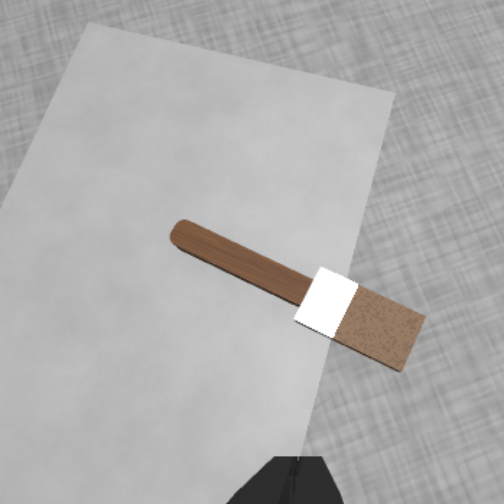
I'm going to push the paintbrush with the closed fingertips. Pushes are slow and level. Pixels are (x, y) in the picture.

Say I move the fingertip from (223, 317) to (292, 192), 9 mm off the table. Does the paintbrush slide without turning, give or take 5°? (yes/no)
no
